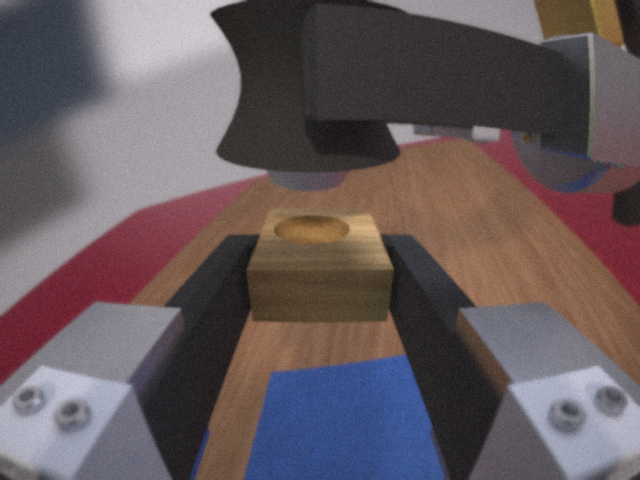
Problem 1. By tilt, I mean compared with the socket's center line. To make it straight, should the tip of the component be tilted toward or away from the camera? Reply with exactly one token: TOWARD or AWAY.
TOWARD

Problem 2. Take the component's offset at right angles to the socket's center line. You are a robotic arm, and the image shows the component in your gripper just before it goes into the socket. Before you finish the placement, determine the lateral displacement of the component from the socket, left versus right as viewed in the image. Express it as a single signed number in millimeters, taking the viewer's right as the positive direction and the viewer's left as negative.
-1.2 mm

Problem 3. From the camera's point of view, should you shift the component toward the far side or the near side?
The far side

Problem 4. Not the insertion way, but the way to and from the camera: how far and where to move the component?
9.6 mm farther from the camera
